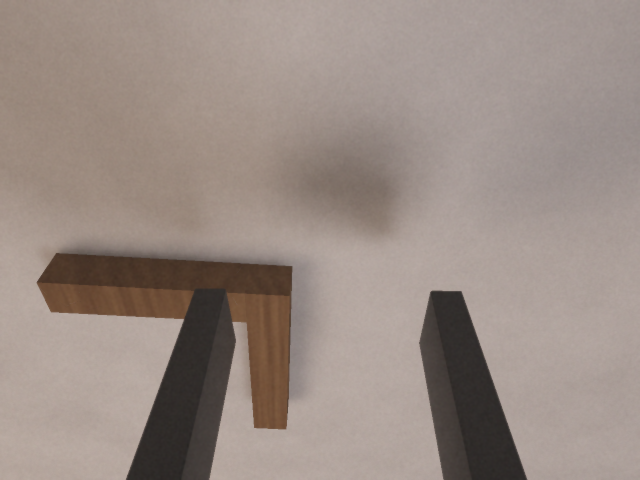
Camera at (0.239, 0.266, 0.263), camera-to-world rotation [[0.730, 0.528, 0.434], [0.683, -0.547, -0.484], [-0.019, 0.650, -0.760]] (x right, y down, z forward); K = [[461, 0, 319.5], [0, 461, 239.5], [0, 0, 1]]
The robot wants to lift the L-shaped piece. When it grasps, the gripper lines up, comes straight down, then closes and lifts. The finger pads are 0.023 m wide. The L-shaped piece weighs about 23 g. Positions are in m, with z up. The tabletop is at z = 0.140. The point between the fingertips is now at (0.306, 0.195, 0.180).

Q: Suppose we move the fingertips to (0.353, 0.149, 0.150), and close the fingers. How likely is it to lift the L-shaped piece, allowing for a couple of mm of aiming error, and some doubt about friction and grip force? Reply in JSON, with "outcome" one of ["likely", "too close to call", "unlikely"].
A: {"outcome": "unlikely"}
